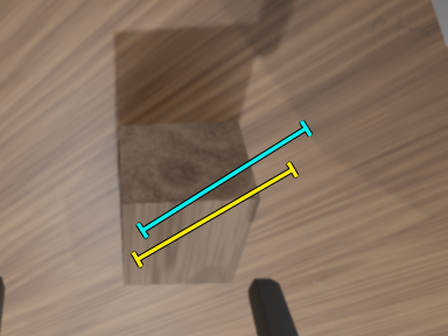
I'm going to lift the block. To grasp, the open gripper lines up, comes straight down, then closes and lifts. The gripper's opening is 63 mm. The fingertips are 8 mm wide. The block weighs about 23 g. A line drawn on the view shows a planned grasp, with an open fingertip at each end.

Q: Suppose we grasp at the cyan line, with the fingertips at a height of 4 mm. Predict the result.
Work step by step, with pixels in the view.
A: Open fingertips: (142, 230) and (306, 128)
Way in: clear.
The fingers overlap it by 24 mm from their tips.
They meet a corner or a slope.
That's too steep for friction to hold.
Answer: It slips out as the fingers close.
